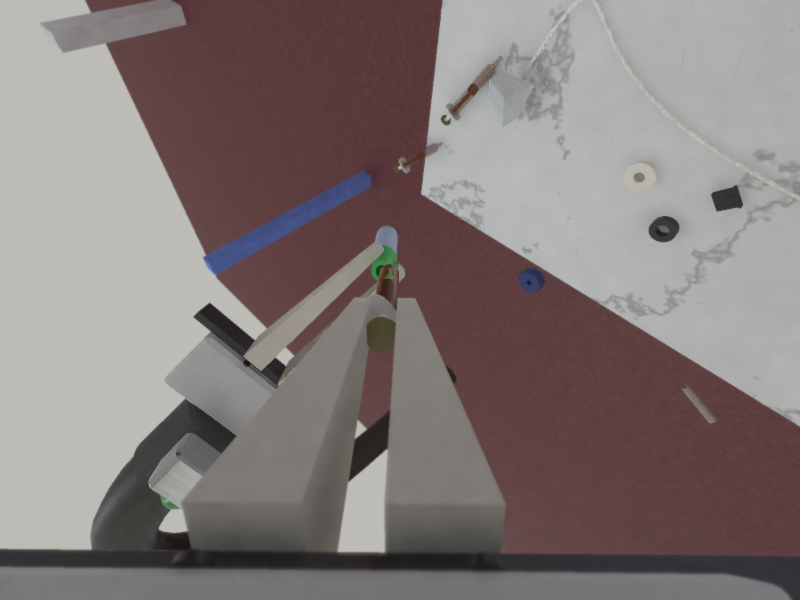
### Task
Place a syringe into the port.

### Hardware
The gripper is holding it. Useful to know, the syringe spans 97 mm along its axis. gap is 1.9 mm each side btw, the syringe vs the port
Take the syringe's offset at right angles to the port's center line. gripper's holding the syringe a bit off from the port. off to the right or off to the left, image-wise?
to the right
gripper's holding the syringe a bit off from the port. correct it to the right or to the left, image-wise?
to the left
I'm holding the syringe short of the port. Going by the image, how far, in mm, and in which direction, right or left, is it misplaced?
4.6 mm, right
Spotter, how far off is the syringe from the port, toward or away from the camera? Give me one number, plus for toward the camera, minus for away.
+8.6 mm
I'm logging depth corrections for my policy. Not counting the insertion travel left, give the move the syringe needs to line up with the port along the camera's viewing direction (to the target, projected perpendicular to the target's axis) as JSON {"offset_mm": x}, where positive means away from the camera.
{"offset_mm": 8.6}
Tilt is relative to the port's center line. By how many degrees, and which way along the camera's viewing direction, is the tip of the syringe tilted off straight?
2° away from the camera
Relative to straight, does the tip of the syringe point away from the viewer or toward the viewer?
away
